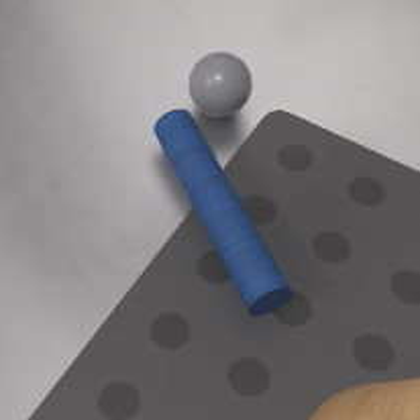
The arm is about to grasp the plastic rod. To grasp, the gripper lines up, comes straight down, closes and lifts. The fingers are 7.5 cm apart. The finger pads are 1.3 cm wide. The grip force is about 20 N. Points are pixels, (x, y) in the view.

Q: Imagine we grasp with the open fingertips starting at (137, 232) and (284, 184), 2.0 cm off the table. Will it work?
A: No
